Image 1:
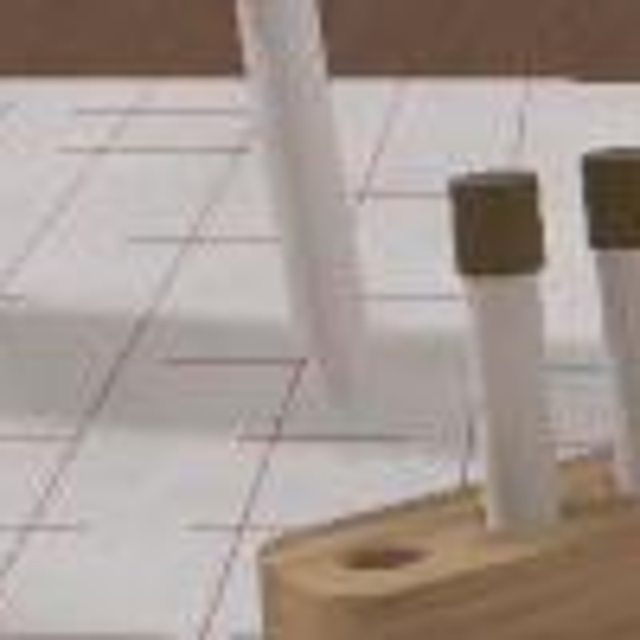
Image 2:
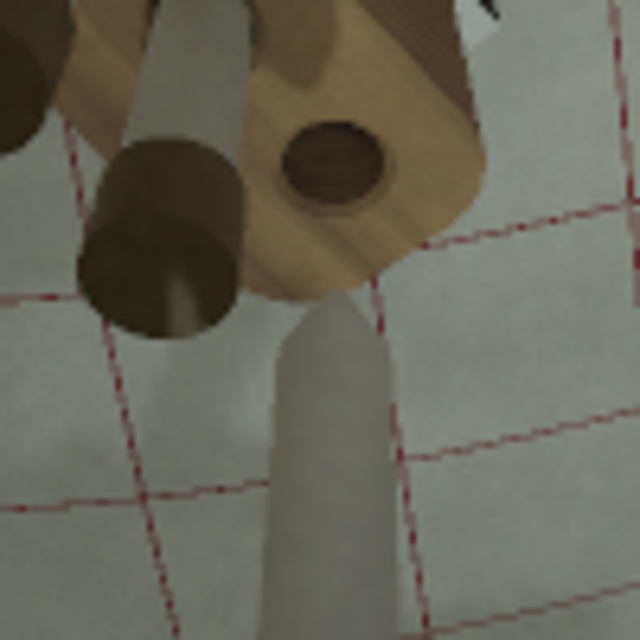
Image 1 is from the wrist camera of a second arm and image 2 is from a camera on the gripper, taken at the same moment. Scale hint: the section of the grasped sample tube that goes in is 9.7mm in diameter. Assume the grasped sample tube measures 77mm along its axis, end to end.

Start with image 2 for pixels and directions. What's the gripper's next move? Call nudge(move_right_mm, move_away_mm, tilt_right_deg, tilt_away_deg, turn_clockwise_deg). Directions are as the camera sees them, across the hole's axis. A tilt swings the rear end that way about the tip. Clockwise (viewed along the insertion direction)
nudge(0.0, -3.6, 1, -5, 0)
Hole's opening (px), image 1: (386, 552)
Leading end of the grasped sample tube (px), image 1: (343, 404)
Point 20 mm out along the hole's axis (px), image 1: (371, 390)
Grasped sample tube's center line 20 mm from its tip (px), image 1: (316, 243)
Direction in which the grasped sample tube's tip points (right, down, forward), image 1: [0.17, 0.98, -0.05]
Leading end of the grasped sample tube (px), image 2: (335, 298)
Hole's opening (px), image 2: (333, 168)
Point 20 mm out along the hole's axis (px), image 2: (334, 276)
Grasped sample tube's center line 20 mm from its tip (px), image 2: (332, 448)
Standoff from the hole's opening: 18.5 mm
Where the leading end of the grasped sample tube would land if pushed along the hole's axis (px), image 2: (334, 198)
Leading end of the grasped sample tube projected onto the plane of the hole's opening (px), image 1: (357, 554)
